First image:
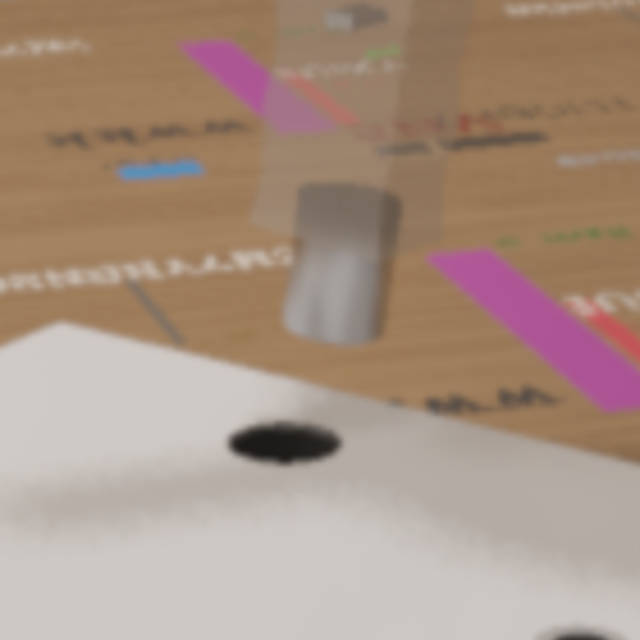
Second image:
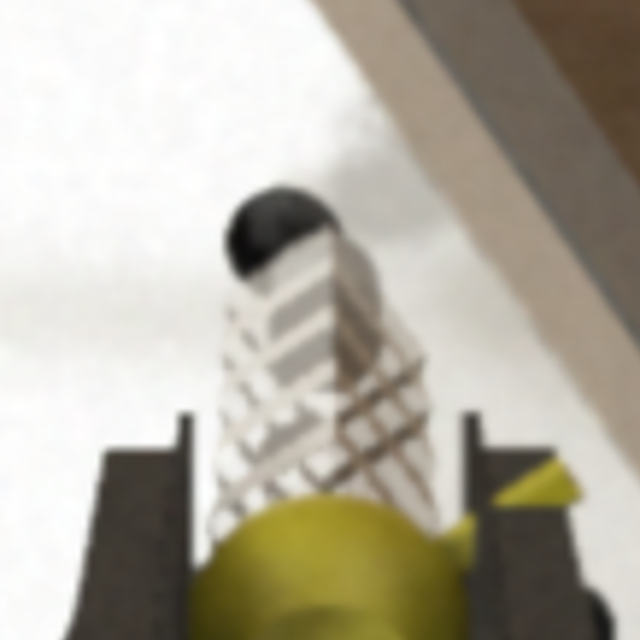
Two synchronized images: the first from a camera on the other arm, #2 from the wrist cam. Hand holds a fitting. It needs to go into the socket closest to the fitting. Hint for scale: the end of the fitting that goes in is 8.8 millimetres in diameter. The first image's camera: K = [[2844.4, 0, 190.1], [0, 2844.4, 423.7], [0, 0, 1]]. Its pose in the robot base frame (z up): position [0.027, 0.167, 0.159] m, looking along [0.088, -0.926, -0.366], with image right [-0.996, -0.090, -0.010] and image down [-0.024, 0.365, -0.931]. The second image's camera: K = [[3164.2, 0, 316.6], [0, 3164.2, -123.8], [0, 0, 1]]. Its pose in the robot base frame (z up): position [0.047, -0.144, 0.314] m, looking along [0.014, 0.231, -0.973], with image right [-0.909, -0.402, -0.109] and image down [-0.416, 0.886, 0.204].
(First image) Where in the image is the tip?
(333, 327)
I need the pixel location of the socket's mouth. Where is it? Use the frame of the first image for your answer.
(284, 442)
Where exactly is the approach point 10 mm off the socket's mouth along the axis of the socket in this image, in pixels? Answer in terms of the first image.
(284, 332)
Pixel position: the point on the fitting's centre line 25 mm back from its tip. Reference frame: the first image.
(370, 37)
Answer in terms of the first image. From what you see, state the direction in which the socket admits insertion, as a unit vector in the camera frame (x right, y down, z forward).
[0.01, 0.93, 0.37]
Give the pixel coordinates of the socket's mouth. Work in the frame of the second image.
(283, 244)
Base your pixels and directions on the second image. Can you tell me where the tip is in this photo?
(325, 285)
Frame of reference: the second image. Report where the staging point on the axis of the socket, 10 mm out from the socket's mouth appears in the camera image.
(268, 284)
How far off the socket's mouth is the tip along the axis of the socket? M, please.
0.010 m
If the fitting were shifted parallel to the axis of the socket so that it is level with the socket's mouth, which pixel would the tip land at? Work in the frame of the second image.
(337, 245)
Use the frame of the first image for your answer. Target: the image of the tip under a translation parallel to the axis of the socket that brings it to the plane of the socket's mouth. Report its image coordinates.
(333, 436)
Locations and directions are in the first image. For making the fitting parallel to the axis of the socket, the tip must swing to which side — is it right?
yes
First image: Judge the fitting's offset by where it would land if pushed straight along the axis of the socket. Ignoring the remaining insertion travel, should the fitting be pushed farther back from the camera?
No.
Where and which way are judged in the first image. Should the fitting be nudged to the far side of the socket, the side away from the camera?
No
